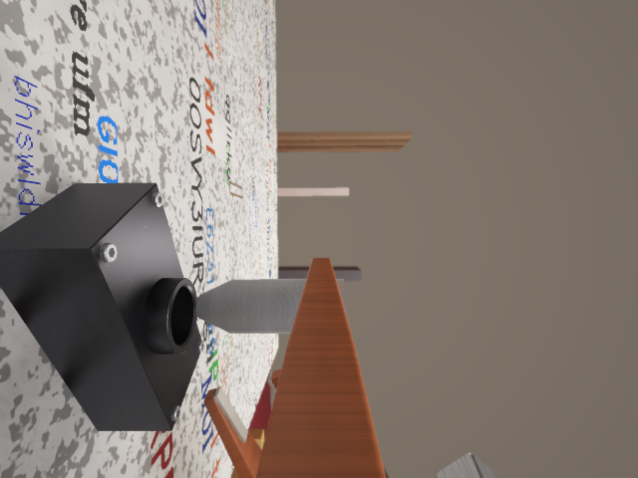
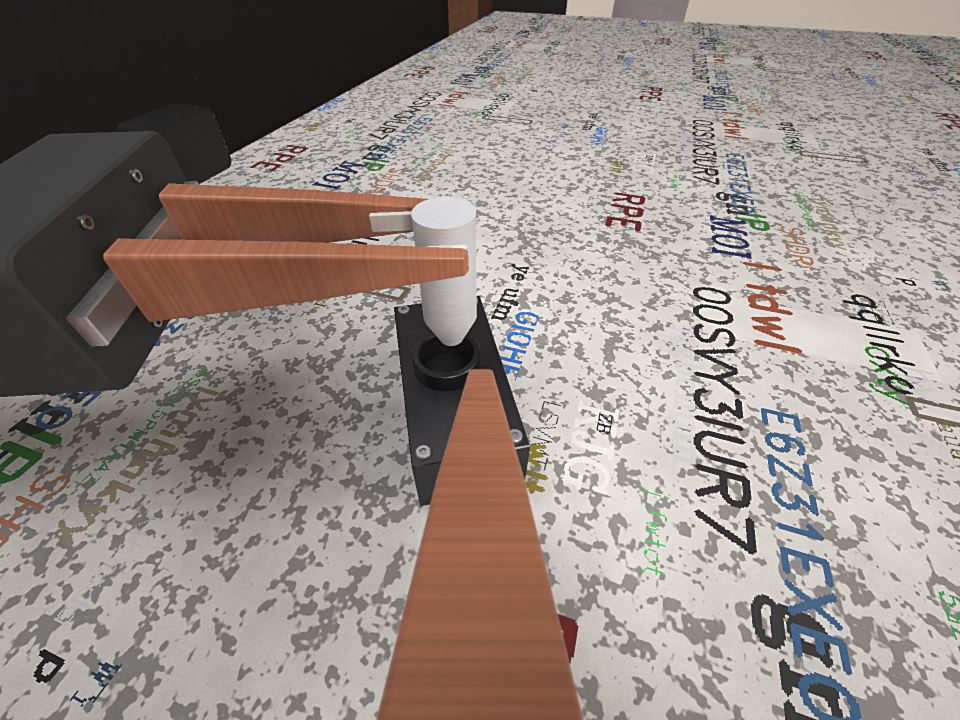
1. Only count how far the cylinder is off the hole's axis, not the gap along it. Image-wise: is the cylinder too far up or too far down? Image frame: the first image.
Too far up
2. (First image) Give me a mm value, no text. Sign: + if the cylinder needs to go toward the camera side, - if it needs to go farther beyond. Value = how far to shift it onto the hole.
0.9
